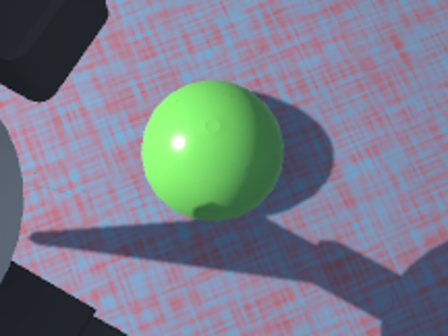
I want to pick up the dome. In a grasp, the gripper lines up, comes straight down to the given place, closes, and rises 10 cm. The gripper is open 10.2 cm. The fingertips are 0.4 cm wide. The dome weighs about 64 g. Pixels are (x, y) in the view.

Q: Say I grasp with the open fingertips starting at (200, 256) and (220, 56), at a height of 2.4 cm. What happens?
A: It slips out of the fingers as they lift.
